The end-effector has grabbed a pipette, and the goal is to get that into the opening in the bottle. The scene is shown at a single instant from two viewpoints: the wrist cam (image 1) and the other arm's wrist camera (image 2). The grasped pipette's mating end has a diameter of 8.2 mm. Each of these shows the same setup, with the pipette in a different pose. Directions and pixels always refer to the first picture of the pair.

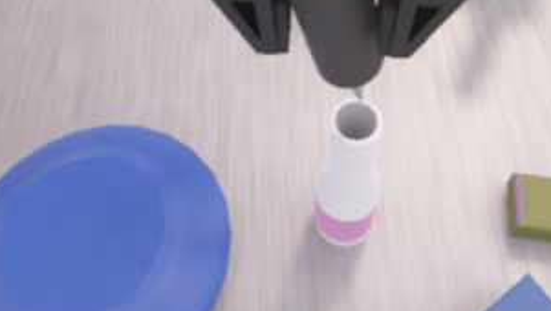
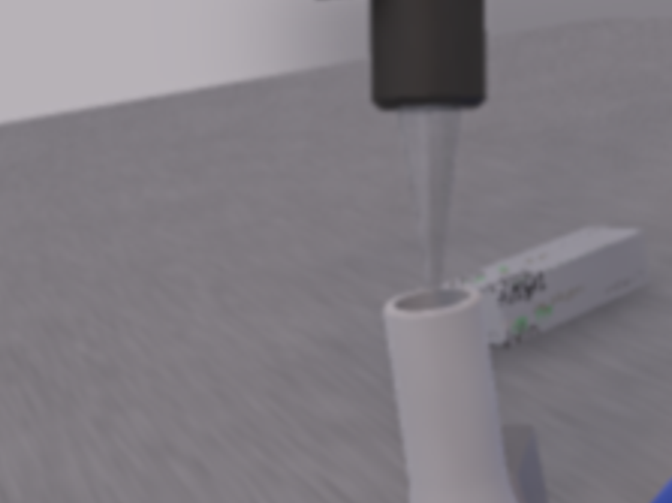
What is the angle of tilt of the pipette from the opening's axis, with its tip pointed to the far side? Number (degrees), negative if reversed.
10

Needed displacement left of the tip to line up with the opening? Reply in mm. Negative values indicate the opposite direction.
0

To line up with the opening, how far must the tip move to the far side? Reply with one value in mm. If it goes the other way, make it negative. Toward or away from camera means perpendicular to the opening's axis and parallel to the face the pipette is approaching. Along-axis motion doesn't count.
-5
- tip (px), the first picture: [360, 97]
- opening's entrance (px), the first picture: [356, 120]
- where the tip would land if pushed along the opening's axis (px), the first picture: [360, 103]
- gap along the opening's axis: 3 mm

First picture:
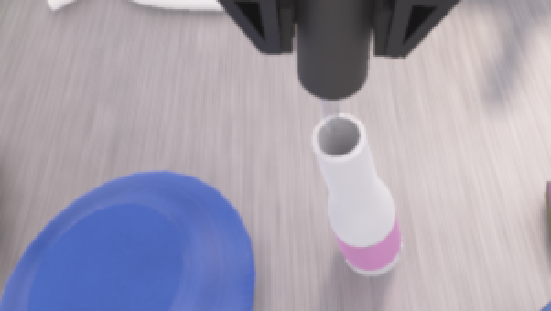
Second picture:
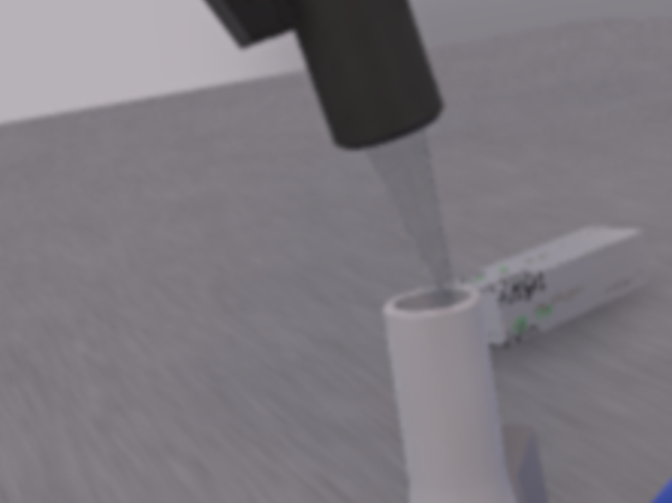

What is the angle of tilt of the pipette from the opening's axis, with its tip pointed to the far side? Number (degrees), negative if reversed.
4

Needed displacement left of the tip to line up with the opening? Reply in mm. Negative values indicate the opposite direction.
-1

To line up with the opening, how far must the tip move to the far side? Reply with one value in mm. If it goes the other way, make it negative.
-2
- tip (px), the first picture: [330, 130]
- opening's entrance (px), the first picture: [338, 136]
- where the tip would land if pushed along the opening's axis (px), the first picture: [330, 131]
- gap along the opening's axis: 0 mm

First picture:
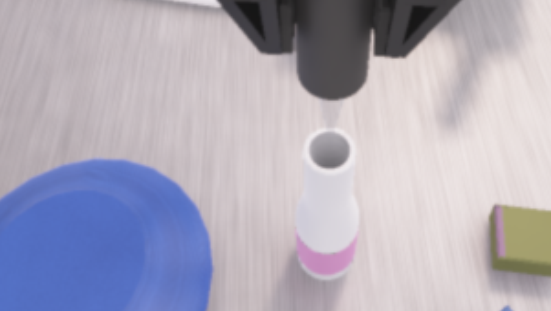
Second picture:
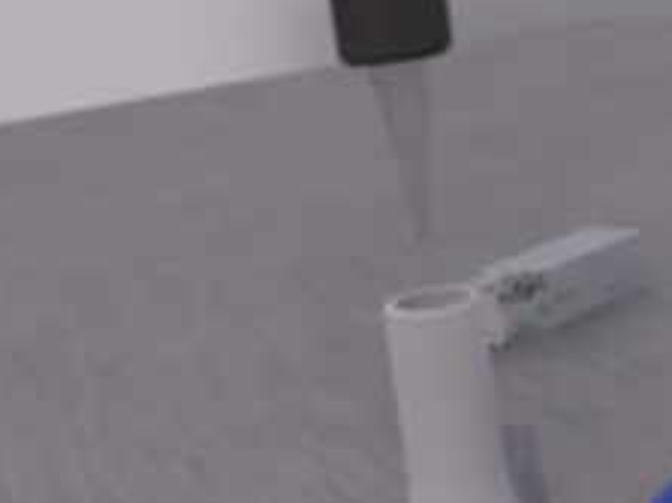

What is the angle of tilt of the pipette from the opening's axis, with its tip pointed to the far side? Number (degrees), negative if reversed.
0

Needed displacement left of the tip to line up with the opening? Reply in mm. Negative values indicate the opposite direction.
0

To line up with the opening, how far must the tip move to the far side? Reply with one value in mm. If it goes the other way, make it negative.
0
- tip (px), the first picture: [330, 130]
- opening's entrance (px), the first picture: [329, 149]
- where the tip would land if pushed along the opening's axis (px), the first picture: [329, 149]
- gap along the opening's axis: 9 mm

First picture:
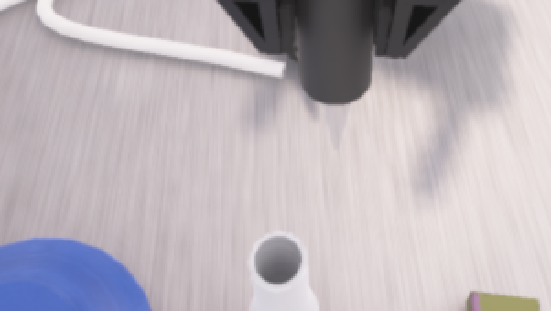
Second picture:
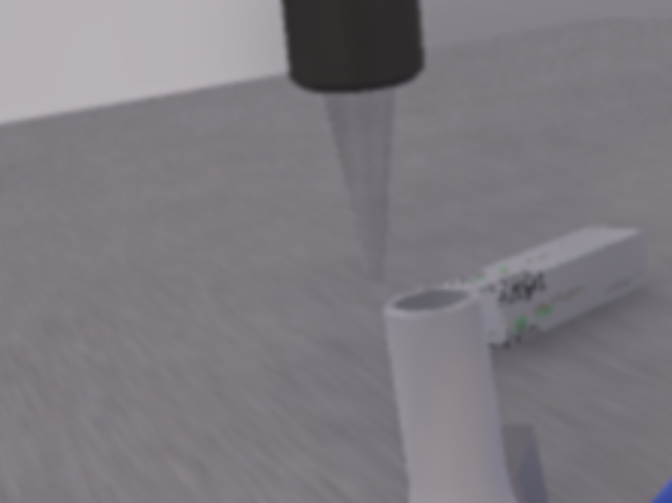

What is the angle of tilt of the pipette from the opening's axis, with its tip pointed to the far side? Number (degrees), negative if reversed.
-6

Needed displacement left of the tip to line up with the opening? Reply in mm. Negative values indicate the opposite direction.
13

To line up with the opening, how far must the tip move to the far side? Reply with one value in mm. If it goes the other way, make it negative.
-21
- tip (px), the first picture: [336, 147]
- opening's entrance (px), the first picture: [278, 259]
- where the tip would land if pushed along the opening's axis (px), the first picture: [335, 167]
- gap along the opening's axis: 9 mm

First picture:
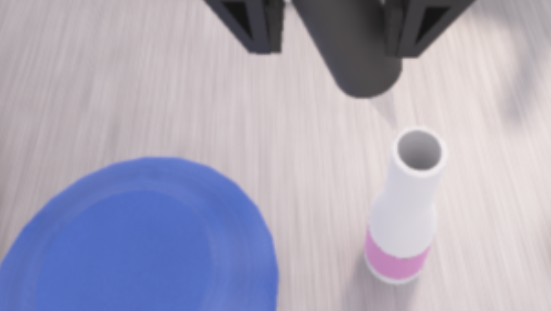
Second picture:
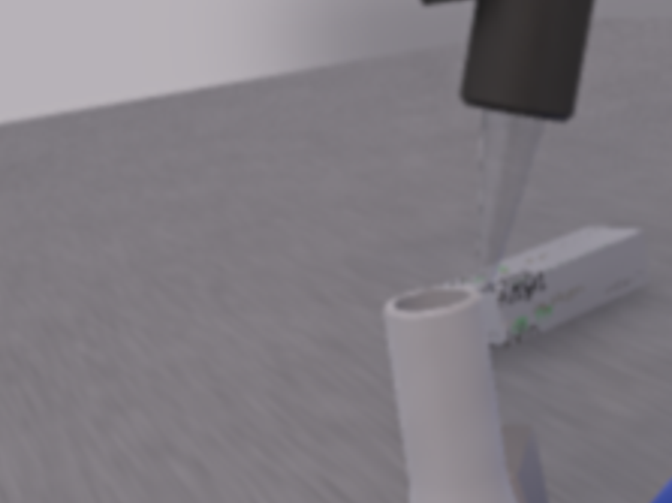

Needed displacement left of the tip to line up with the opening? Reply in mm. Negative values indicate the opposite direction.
-6

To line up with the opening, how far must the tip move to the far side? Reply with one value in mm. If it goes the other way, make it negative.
-4
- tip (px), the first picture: [395, 125]
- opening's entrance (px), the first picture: [419, 150]
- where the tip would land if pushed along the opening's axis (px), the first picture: [394, 128]
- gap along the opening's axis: 1 mm
